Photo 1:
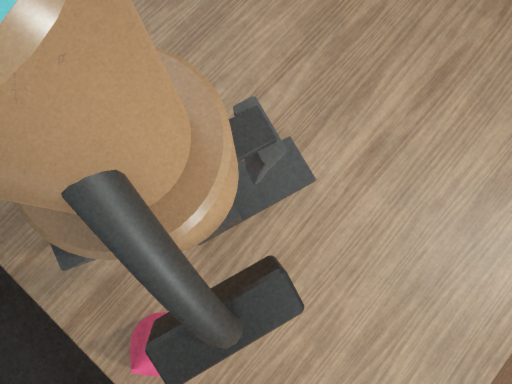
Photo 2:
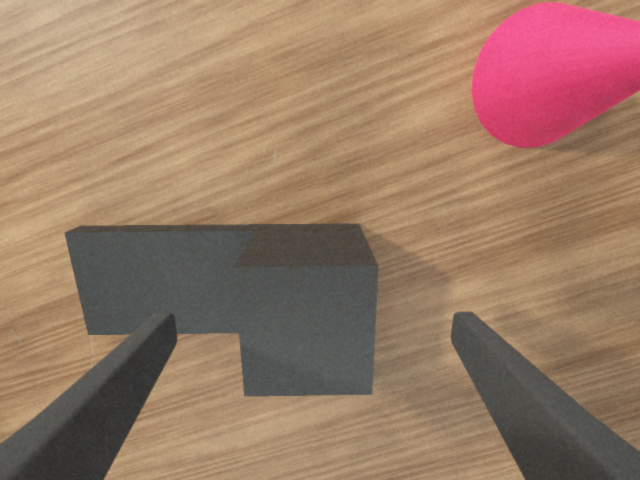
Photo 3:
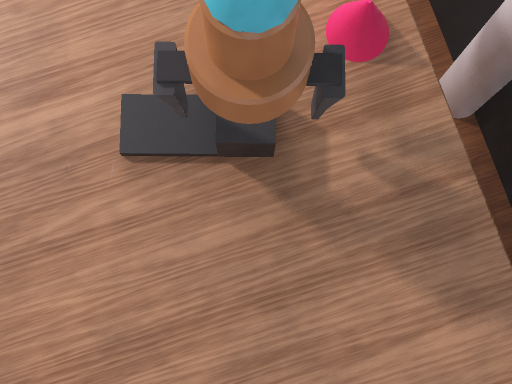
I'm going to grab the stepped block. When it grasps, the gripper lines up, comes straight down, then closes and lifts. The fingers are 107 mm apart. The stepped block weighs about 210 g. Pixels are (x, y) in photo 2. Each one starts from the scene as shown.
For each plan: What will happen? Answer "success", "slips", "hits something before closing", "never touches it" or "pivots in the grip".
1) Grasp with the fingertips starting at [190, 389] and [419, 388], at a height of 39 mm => never touches it
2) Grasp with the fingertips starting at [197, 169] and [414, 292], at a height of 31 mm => slips
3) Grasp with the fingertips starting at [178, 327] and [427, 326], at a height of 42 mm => success
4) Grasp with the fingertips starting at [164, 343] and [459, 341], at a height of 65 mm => never touches it
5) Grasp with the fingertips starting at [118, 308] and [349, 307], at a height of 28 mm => hits something before closing
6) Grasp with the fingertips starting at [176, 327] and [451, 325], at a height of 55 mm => success
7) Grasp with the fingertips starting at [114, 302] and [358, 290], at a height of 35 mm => hits something before closing
